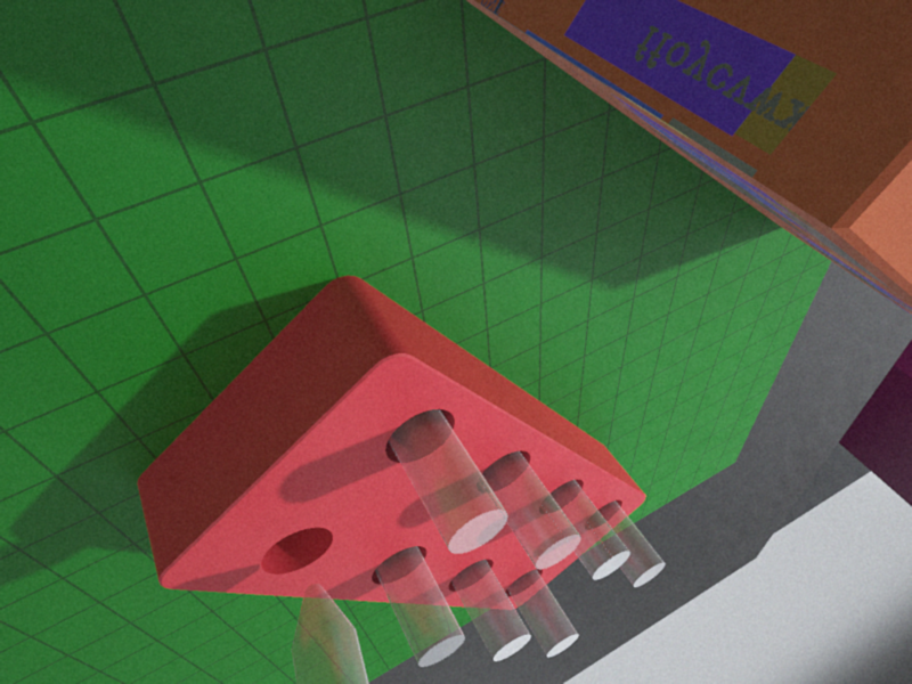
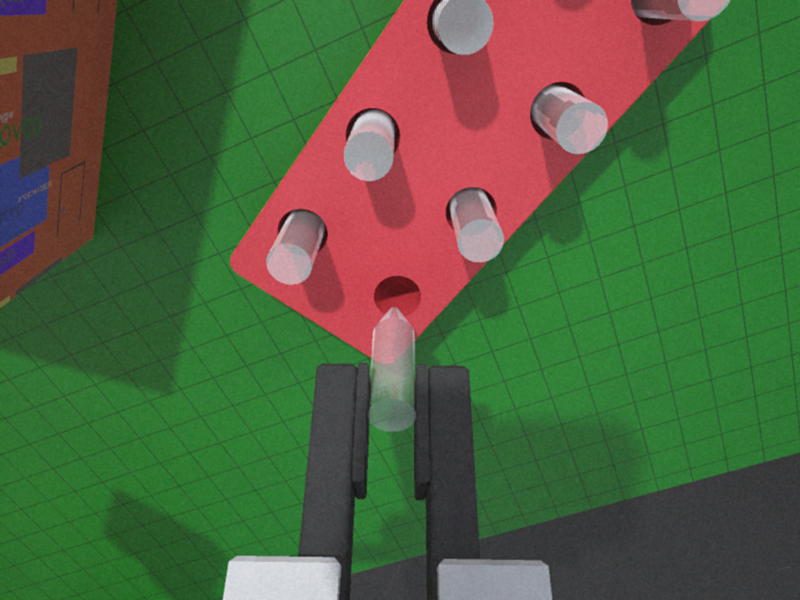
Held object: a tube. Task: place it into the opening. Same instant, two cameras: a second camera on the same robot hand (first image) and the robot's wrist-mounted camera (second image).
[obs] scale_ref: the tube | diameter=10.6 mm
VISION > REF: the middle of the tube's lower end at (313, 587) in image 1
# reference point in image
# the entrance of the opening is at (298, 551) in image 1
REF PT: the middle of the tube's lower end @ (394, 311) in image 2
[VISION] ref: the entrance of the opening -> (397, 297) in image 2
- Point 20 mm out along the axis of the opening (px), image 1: (337, 653)
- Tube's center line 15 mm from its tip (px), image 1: (331, 674)
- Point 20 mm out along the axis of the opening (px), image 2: (396, 334)
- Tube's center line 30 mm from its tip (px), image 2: (392, 392)
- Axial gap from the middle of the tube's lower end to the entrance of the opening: 8.1 mm
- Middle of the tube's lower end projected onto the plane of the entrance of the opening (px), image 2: (394, 297)
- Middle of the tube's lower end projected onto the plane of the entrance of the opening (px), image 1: (298, 548)

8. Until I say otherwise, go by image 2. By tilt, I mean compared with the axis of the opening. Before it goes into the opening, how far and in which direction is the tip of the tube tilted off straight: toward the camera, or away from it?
9° toward the camera

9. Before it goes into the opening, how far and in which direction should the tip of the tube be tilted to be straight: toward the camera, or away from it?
9° away from the camera

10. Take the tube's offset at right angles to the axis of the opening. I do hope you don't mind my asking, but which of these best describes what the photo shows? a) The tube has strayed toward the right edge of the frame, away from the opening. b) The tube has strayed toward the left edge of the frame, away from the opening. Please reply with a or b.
b

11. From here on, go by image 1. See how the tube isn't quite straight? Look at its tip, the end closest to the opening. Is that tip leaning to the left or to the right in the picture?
Right
